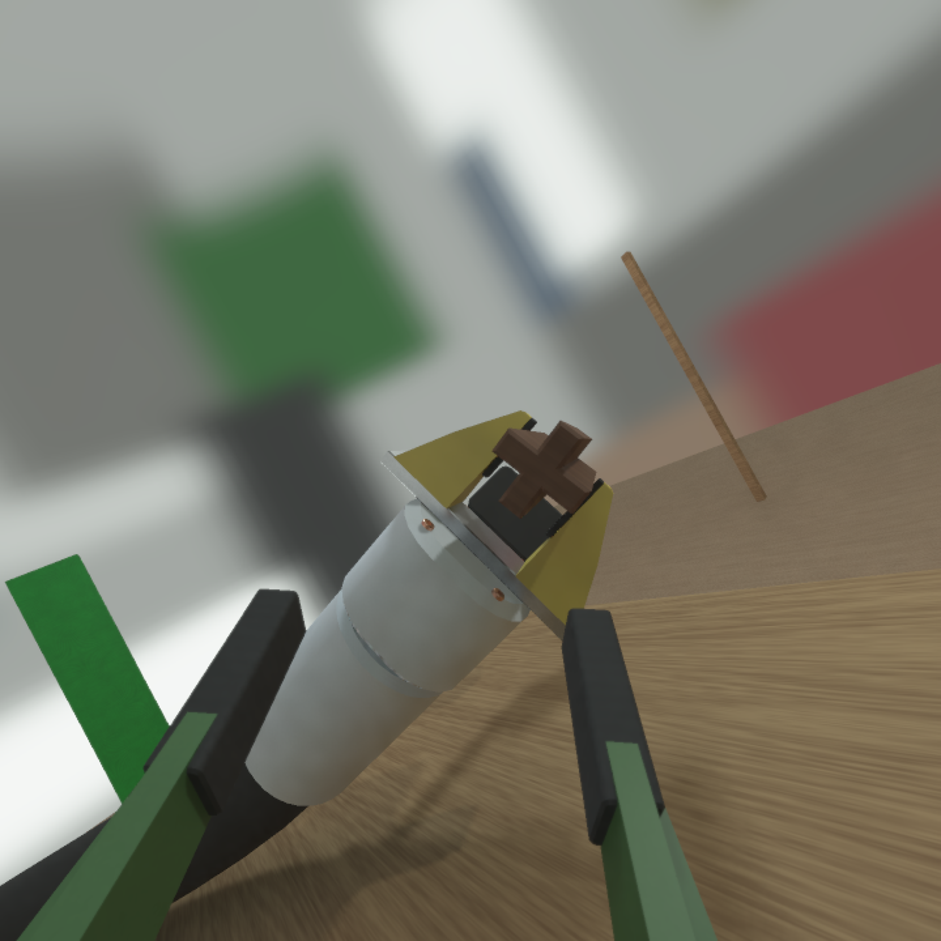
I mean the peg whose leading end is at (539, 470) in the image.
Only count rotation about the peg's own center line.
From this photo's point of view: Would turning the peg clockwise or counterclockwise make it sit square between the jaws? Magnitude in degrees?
Clockwise, 5°
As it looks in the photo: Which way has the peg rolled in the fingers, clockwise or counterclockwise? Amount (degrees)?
Counterclockwise, 5°
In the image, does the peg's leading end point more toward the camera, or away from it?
Toward
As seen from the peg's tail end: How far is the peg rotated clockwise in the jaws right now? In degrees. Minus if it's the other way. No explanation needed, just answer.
5
